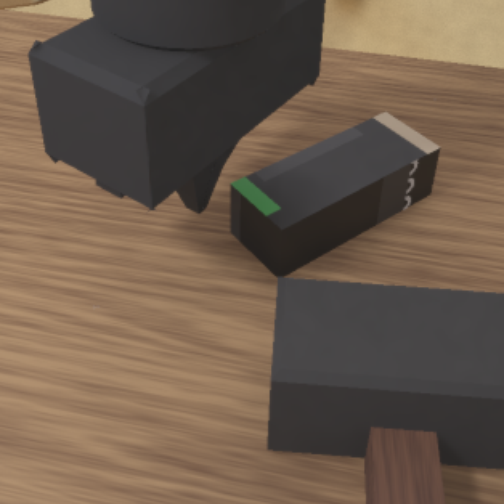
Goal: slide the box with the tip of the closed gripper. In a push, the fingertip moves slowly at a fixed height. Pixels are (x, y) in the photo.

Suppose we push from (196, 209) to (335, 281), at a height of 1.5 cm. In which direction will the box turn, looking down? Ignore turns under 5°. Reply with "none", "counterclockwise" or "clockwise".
counterclockwise
